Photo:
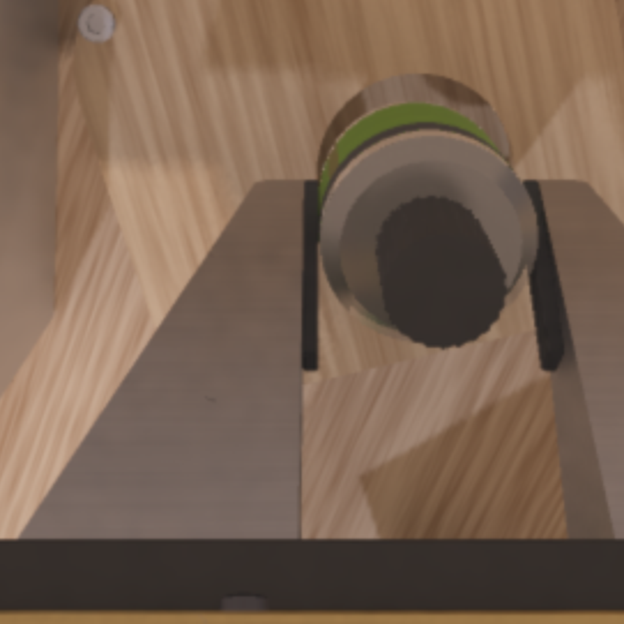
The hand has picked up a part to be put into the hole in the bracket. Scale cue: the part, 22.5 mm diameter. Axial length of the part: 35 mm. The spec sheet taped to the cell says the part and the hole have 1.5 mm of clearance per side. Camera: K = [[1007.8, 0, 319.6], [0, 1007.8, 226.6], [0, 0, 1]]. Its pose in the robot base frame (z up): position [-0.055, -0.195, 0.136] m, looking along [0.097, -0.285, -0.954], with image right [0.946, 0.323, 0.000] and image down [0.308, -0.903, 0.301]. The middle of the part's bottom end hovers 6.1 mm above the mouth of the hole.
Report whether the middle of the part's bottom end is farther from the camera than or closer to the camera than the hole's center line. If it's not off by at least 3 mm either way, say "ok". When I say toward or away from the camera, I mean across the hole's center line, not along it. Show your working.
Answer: Leading end at (410, 188), hole at (415, 171)
Gap along the axis ≈ 6.1 mm
Pushed straight in, it lands at (406, 175)
Its miss has a component of 0.7 px farther from the camera
Scale that way ≈ 7.48 px/mm
Offset = 0.7 / 7.48 = 0.1 mm
So: ok
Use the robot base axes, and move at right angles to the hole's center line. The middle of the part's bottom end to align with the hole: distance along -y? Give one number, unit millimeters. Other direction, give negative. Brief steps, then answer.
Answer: Move right ≈ 1.2 mm, along [0.78, 0.62, 0.00]
Move farther from the camera ≈ -0.1 mm, along [0.62, -0.78, 0.00]
y: 1.2 × 0.62 + -0.1 × -0.78 = 0.8 mm
So: -0.8
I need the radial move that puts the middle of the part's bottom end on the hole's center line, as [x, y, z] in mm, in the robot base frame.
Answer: [0.9, 0.8, 0.0]
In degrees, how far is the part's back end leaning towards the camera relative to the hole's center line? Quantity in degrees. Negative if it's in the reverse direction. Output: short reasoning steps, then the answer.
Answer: If it were straight, the part would be seen about 16° from end-on
It's seen about 16° from end-on
Its back end leans 16 - 16 = 0°
So: 0
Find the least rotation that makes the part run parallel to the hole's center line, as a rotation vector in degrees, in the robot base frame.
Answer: [0, 0, 0]
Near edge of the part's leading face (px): (386, 118)
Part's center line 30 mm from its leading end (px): (438, 271)
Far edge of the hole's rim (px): (445, 259)
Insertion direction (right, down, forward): [0.00, -0.30, 0.95]
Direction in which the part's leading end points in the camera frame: [0.00, -0.30, 0.95]
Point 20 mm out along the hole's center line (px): (431, 217)
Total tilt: 0°
